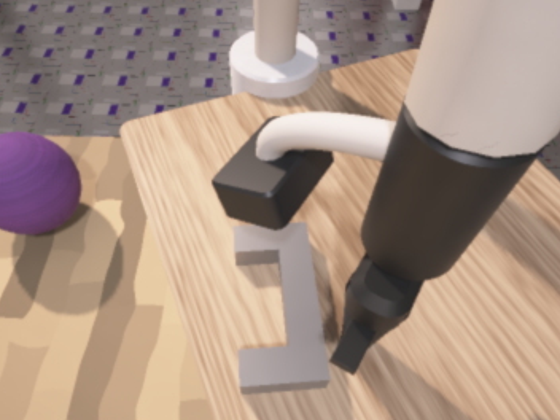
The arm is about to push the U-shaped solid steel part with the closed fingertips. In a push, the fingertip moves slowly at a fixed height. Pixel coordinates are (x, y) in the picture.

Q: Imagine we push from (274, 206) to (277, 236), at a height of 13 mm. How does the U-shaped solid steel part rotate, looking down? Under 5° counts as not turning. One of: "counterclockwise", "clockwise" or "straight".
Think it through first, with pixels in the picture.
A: In the picture, it goes mostly down.
The center of mass is at (285, 300).
The push's line passes through the center of mass.
Pushing down, through the center of mass, slides it with almost no turn.
Answer: straight
